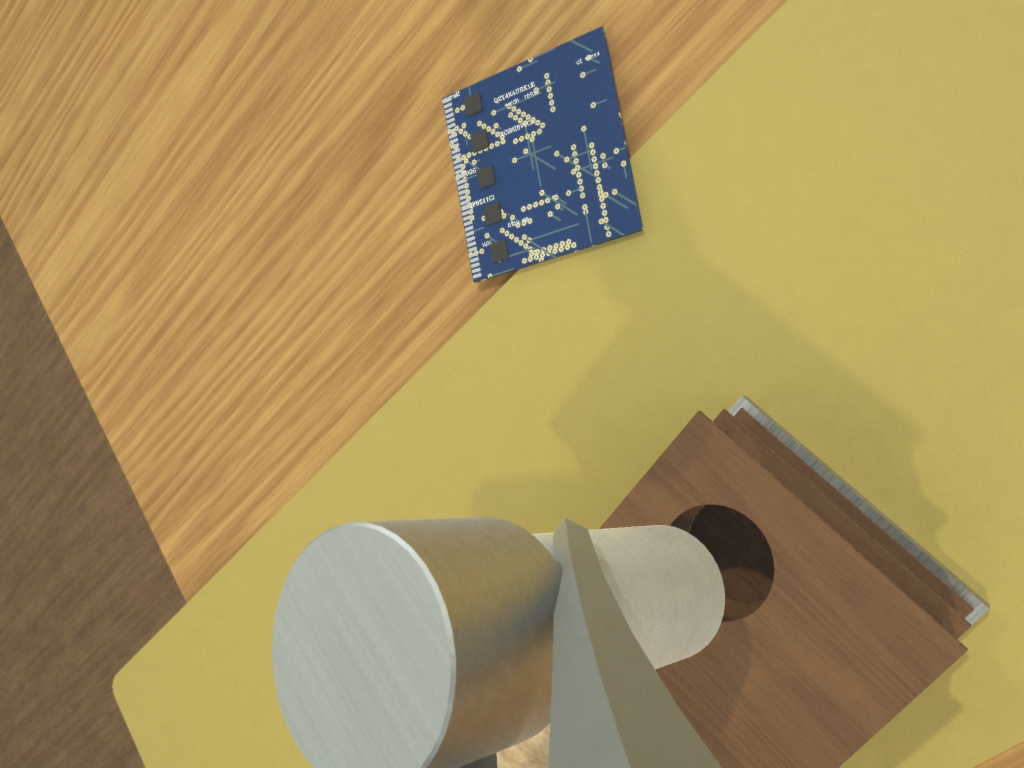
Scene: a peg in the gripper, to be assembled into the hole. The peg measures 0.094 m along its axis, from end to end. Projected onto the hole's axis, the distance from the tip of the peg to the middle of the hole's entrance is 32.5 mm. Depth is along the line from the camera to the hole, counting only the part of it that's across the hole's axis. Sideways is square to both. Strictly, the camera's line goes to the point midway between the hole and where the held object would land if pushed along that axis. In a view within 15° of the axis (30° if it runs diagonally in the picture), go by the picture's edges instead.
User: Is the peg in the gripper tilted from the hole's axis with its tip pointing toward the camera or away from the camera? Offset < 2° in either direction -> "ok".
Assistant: Toward
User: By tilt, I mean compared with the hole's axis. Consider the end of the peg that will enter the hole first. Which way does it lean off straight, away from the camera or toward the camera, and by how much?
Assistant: Toward the camera, 3°
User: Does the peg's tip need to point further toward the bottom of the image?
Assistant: No
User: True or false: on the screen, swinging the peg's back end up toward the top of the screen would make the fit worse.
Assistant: True
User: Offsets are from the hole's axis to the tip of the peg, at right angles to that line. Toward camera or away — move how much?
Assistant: 2.3 mm toward the camera.
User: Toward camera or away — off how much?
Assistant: 2.3 mm away from the camera.
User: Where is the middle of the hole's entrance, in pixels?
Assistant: (714, 563)
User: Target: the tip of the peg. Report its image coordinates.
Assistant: (662, 591)
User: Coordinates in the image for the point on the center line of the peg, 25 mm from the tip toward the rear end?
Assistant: (605, 603)
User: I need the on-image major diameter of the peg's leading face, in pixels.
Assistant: 137
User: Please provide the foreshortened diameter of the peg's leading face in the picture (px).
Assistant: 116
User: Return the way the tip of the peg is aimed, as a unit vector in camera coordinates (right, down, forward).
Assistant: [0.60, 0.10, 0.79]
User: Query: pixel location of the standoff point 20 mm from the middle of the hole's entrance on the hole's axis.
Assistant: (689, 578)
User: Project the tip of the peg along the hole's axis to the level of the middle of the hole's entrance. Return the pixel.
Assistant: (706, 566)
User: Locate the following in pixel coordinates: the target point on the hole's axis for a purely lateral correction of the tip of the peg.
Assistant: (671, 588)
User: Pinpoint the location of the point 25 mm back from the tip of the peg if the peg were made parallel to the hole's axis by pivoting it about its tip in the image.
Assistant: (619, 617)
